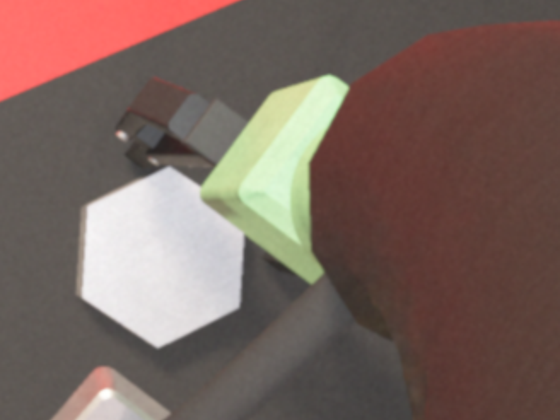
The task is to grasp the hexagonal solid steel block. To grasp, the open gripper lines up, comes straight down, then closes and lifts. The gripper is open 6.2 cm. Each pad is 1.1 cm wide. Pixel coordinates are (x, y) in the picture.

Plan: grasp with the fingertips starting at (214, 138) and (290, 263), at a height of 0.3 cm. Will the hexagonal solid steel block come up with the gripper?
No.
